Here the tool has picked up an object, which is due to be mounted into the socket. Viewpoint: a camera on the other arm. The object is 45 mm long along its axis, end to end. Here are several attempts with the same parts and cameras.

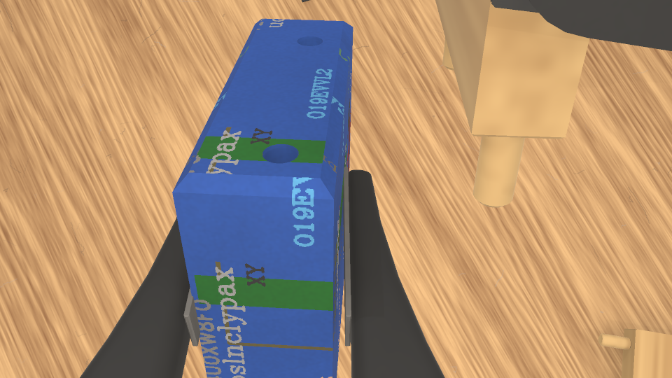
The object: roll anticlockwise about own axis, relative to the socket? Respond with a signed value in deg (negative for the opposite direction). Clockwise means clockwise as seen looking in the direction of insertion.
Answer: 0
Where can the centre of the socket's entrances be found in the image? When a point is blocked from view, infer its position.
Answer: (297, 87)

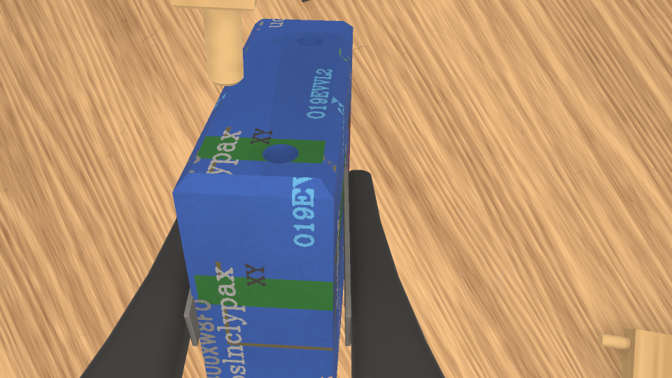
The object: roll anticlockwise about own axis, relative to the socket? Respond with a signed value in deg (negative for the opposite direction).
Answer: +4
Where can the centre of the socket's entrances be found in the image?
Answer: (297, 87)

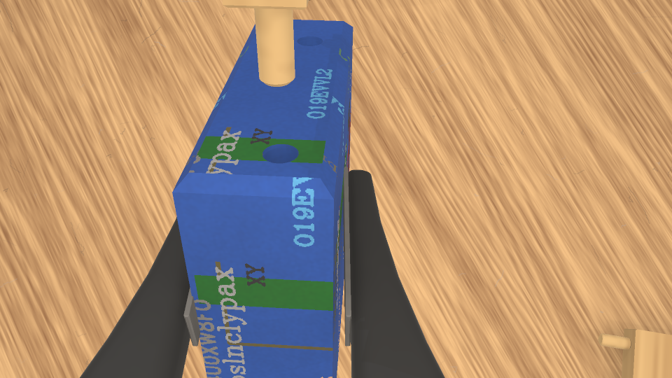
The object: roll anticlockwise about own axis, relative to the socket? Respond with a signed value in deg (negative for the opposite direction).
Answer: 0
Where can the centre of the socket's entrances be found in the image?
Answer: (297, 87)

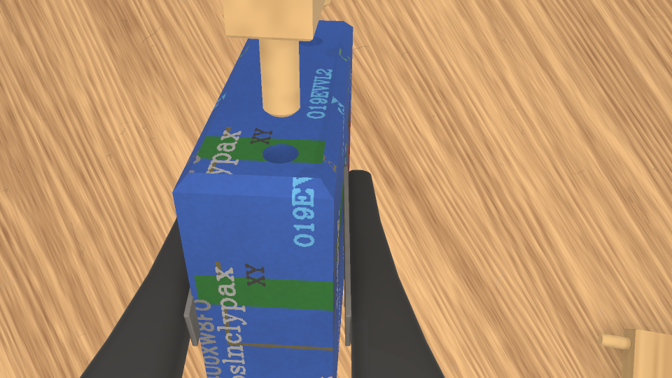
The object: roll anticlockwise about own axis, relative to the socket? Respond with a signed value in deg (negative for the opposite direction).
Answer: -1
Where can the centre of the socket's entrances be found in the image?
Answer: (297, 87)

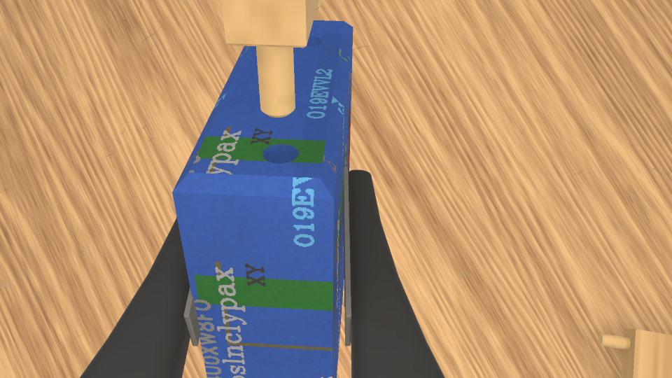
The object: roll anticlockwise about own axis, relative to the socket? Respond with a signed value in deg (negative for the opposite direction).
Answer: 0
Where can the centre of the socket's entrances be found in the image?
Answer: (297, 87)

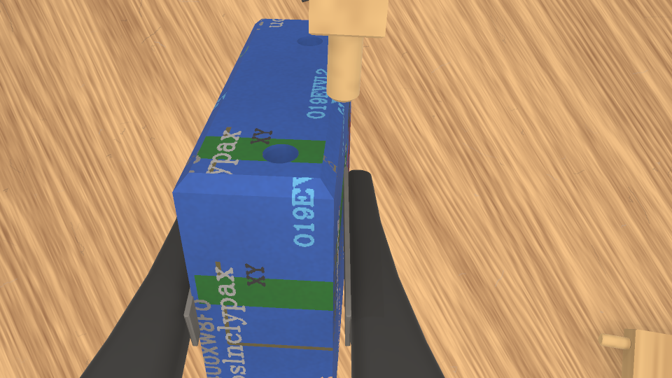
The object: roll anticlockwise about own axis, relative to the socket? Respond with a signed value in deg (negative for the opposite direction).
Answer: +2
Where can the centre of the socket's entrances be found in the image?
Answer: (297, 87)

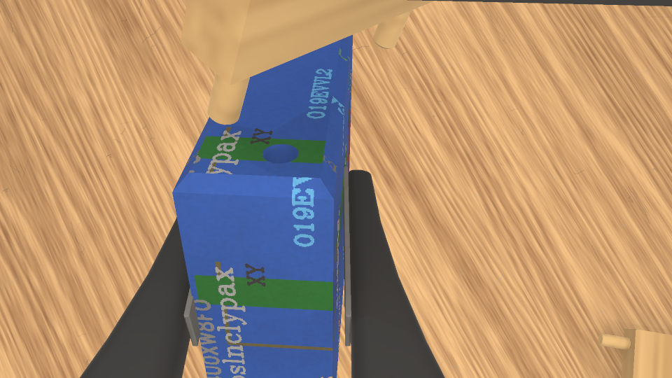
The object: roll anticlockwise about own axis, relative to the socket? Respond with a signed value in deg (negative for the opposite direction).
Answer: -35
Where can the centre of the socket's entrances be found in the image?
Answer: (297, 87)

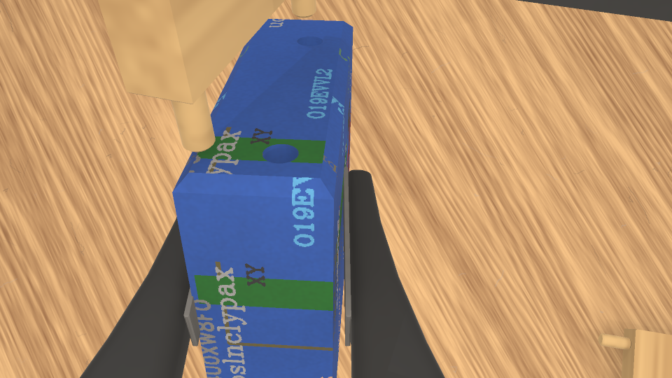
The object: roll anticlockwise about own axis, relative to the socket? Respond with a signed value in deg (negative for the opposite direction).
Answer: -15
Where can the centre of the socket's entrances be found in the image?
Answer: (297, 87)
